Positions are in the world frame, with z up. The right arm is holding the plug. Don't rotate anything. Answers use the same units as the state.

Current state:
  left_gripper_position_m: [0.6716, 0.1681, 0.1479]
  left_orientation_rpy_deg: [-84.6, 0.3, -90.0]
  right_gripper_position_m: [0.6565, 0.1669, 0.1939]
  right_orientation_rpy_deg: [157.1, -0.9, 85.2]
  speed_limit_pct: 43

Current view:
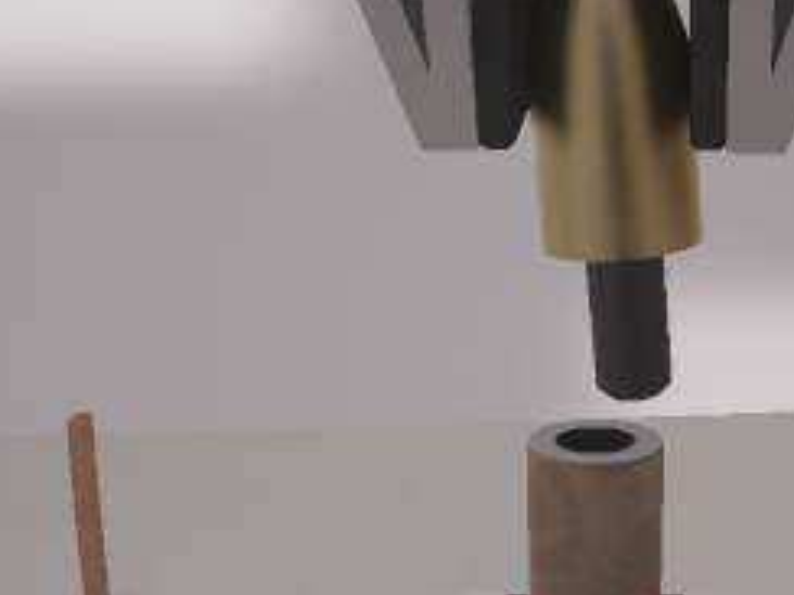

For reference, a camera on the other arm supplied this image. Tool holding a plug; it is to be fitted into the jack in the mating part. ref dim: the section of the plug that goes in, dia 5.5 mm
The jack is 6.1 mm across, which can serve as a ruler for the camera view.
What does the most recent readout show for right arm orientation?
[157.1, -0.9, 85.2]
